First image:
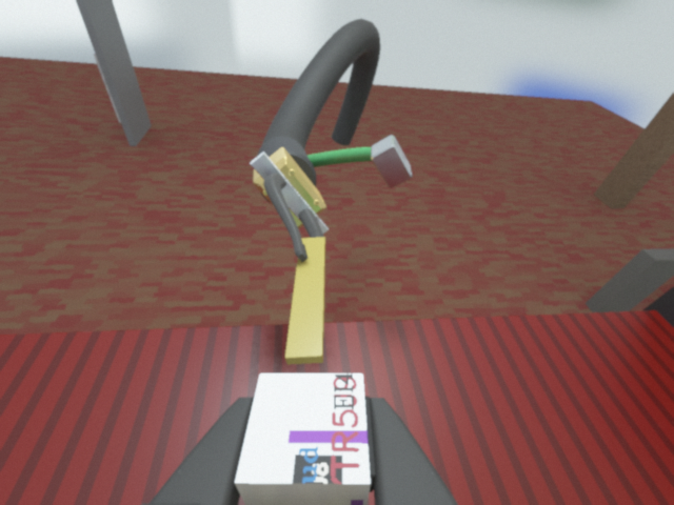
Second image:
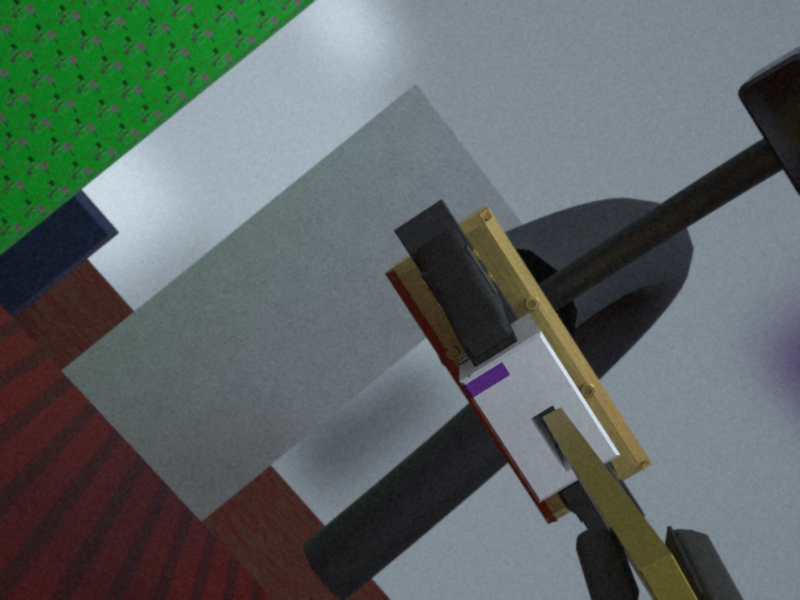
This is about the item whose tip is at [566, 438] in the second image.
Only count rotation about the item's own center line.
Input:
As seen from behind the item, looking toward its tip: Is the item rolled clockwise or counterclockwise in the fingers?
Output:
counterclockwise

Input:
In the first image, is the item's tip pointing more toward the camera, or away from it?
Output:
toward

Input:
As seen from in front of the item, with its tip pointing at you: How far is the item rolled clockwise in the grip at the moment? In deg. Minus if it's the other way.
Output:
30.3

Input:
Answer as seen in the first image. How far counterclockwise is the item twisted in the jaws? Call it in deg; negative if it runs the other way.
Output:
-30.3

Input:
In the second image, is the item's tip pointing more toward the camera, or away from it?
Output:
away
